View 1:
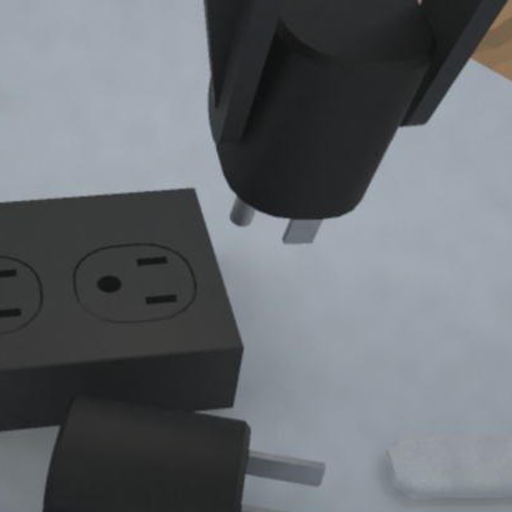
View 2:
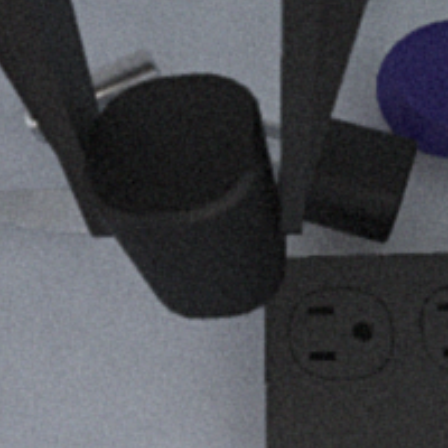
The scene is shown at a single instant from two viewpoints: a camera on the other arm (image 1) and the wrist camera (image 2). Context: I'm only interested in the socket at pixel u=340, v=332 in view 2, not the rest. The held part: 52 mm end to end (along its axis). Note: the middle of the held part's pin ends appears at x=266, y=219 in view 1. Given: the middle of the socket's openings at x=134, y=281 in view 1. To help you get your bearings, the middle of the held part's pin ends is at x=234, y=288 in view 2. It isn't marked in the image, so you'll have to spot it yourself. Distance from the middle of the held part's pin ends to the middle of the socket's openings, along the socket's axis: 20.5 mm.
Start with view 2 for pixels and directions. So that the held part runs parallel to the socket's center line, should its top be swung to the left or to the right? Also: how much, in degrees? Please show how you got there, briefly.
Lower end at x=234, y=288
50 mm back along its center line: x=173, y=146
If it were straight, that would be at x=206, y=177
The difference has a component of 36.0 px to the left
At about 6.31 px/mm, that's 36.0 / 6.31 = 5.7 mm
Its top leans asin(5.7 / 50) = 7° that way, so its lower end points to the right
Final answer: Right, 7 degrees
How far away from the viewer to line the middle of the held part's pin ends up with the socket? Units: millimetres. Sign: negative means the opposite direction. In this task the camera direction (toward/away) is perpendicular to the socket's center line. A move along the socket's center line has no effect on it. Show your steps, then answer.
View 2: lower end at x=234, y=288, socket at x=340, y=332
View 1: lower end at x=266, y=219, socket at x=134, y=281
Let g be the gap along the axis, d the offset away from view 2's camera, and s the offset to the right in view 2
s ≈ -27.0 mm
In view 2 it looks 2.1 mm out along the axis: 0.29 g + 0.91 d + 0.29 s = 2.1
In view 1 it looks 14.3 mm out along the axis: 0.72 g - 0.69 d - 0.09 s = 14.3
Solving: g = 20.6 mm, d = 4.3 mm
Final answer: -4.3
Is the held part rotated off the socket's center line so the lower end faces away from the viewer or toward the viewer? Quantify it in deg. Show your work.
Lower end at x=234, y=288
50 mm back along its center line: x=173, y=146
If it were straight, that would be at x=206, y=177
The difference has a component of 32.7 px away from the viewer
At about 5.51 px/mm, that's 32.7 / 5.51 = 5.9 mm
Its top leans asin(5.9 / 50) = 7° that way, so its lower end points toward the viewer
Final answer: Toward, 7 degrees
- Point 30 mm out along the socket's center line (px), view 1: x=139, y=176
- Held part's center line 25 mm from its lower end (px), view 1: x=302, y=129
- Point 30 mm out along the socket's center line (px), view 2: x=352, y=294
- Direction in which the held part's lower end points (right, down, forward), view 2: [0.13, 0.43, 0.89]
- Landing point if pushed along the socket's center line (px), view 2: x=240, y=314
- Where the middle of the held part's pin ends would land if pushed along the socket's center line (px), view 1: x=254, y=288
